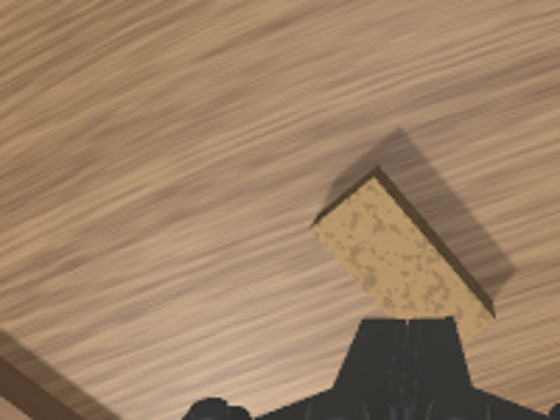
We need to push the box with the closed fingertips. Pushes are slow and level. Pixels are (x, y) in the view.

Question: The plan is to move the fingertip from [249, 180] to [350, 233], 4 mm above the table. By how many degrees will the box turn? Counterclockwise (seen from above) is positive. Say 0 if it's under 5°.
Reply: 0
